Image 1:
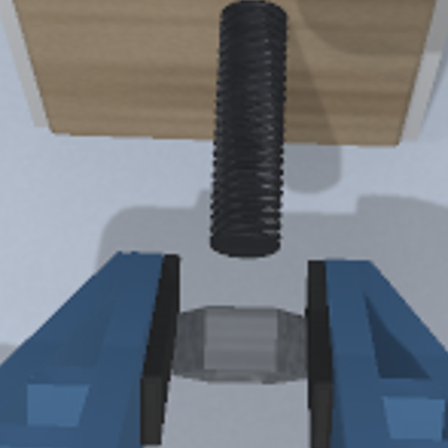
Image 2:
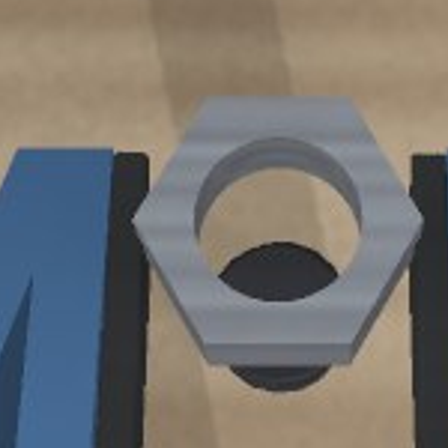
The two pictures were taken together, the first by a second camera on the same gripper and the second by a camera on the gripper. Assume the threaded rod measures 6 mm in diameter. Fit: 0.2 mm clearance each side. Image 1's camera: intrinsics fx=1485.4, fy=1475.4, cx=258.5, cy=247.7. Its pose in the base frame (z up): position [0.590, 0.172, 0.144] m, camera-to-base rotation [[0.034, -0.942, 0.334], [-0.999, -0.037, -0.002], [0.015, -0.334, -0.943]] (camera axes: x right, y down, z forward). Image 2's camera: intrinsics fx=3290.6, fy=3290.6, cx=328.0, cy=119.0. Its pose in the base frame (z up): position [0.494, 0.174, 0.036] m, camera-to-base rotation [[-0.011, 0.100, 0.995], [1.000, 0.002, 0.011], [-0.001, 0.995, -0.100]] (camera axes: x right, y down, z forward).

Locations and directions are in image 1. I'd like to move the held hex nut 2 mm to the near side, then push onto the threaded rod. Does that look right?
No. Swing the held hex nut's back end 9 degrees to the near side, pivoting on its leading end. Then make that move, and push it straight on.
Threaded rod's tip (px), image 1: (244, 247)
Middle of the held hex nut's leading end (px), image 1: (241, 314)
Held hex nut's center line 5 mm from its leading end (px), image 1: (240, 375)
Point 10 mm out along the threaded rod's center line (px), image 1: (240, 366)
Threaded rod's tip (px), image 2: (278, 312)
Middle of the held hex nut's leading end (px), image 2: (279, 247)
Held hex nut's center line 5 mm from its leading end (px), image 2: (278, 219)
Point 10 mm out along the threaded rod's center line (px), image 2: (277, 301)
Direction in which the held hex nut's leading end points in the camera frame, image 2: [0.00, 0.25, 0.97]
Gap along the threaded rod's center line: 5 mm
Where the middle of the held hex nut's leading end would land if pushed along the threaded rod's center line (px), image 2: (280, 254)
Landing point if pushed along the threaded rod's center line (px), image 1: (244, 257)
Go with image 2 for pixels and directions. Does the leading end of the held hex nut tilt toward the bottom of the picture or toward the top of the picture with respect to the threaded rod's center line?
Down
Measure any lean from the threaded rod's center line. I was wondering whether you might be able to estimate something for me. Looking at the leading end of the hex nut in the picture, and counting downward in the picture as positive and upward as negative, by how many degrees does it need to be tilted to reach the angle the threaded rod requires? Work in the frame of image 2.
-9°
